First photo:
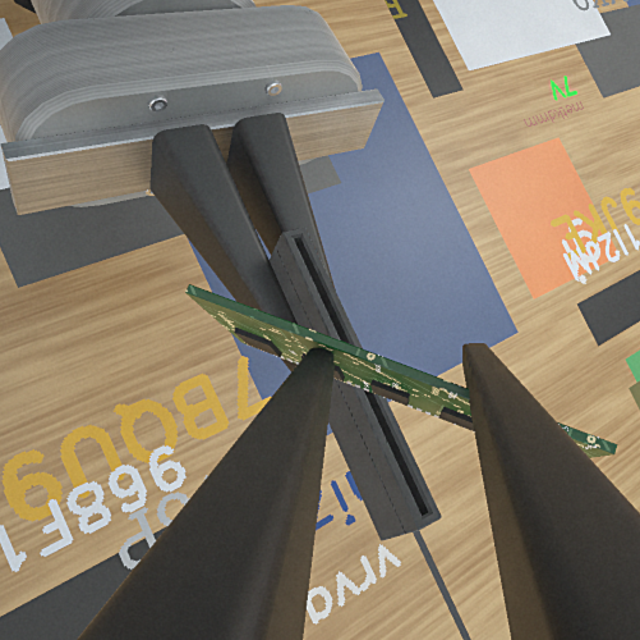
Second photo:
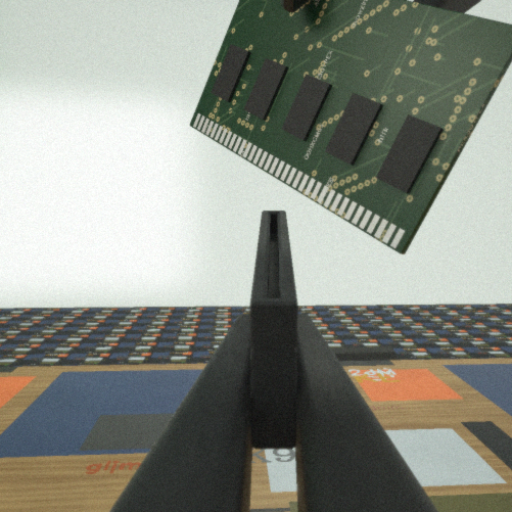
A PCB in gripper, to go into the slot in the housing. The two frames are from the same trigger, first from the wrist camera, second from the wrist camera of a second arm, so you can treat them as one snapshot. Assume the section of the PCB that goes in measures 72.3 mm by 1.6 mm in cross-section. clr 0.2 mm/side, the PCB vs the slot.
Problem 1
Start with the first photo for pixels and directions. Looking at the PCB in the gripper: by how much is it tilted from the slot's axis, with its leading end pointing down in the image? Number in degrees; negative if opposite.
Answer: -10.4
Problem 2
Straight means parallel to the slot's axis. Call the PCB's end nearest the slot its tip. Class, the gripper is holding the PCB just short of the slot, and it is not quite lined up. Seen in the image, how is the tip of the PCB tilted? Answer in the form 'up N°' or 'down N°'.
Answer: up 10.4°
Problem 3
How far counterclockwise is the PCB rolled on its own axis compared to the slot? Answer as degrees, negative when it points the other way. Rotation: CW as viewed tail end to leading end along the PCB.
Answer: +43.6
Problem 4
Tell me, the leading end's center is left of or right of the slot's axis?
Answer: right
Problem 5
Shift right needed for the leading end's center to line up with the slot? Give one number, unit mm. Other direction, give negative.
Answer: -4
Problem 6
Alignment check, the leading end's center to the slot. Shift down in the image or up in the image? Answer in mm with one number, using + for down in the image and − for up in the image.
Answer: -10
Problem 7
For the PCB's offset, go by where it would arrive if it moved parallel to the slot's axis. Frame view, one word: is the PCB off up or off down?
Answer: down
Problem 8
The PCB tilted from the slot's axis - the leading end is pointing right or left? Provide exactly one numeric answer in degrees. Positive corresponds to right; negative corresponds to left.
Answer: +22.4
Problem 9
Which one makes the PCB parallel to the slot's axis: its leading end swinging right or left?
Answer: left
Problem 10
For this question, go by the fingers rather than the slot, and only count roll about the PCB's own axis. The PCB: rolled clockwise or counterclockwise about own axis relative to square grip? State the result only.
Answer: clockwise
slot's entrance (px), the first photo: (358, 367)
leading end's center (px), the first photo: (394, 397)
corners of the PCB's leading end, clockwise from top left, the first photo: (251, 338), (550, 452), (547, 460), (248, 345)
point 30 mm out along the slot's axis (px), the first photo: (408, 318)
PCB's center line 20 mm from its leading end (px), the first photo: (393, 384)
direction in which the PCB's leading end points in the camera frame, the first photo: [0.03, 0.27, 0.96]
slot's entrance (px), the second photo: (273, 241)
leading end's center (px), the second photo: (277, 178)
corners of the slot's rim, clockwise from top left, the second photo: (270, 212), (277, 212), (280, 294), (267, 294)
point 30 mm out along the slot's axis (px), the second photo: (273, 89)
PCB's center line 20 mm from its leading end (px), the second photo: (317, 92)
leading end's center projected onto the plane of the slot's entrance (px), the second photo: (277, 230)
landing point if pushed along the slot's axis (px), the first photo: (375, 411)
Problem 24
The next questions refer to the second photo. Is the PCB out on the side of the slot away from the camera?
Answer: Yes
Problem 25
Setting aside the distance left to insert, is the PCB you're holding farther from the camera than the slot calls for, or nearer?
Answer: Farther
